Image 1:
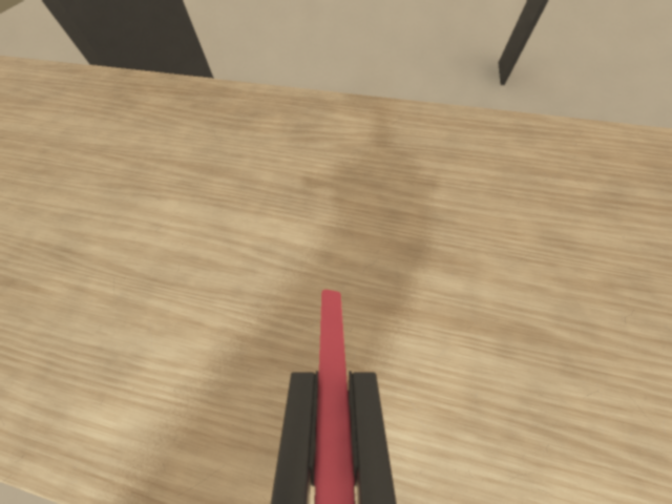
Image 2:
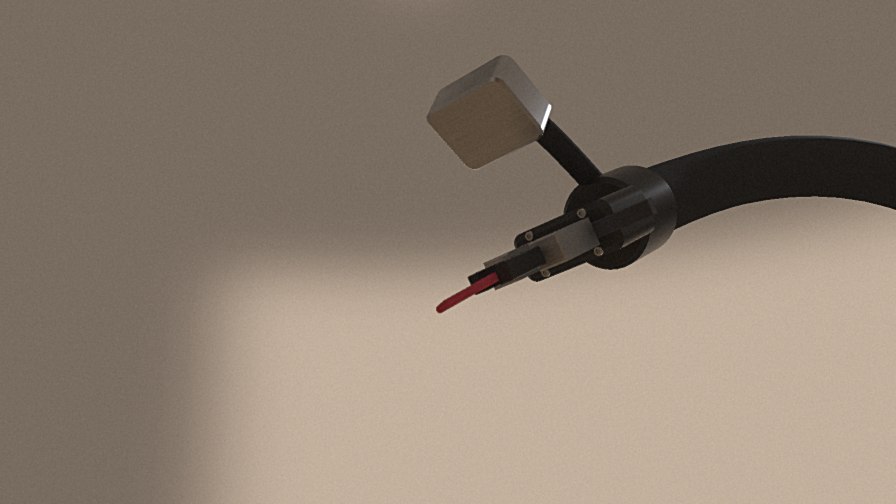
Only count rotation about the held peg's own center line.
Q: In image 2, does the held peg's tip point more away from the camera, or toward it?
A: Toward

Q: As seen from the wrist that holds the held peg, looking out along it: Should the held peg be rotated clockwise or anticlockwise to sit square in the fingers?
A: Anticlockwise

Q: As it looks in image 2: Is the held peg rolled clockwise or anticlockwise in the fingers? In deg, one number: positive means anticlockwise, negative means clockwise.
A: +15
